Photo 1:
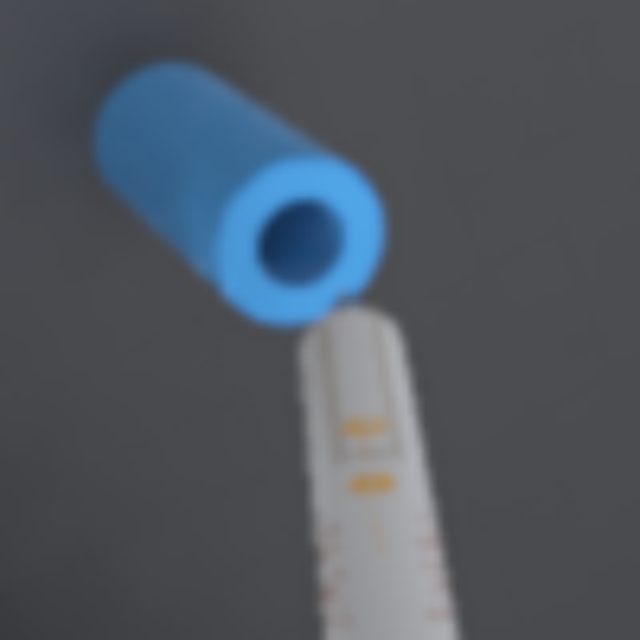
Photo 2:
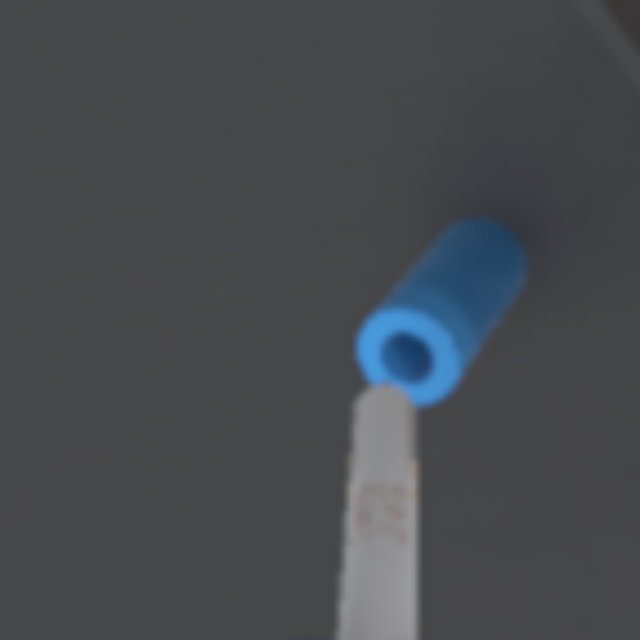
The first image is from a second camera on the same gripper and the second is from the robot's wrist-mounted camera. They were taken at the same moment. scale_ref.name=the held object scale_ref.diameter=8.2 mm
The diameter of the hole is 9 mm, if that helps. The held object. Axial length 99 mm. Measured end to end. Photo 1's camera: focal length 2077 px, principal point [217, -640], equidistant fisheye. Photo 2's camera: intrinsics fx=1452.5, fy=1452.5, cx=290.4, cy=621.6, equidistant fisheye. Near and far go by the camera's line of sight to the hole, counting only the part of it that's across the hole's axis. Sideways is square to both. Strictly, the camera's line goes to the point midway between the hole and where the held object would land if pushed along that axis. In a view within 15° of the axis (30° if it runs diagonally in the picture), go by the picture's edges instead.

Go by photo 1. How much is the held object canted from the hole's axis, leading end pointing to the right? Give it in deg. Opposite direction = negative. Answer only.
19
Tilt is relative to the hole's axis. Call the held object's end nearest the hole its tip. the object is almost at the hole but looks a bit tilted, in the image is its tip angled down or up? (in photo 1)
its tip is angled up.
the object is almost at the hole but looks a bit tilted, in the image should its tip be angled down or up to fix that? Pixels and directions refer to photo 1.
its tip should be angled down.
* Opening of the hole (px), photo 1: [301, 242]
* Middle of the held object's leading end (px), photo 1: [343, 295]
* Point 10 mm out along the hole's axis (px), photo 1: [345, 276]
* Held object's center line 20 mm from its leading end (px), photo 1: [359, 409]
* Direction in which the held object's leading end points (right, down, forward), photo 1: [-0.01, -0.03, 1.00]
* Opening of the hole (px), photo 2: [407, 358]
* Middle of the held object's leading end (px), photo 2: [385, 382]
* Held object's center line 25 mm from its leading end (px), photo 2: [383, 457]
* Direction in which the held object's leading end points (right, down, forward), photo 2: [0.07, -0.54, 0.84]
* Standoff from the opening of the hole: 1.08 cm
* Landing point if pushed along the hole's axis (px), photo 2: [410, 350]
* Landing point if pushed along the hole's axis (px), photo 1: [296, 258]
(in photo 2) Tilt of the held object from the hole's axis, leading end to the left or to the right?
Left
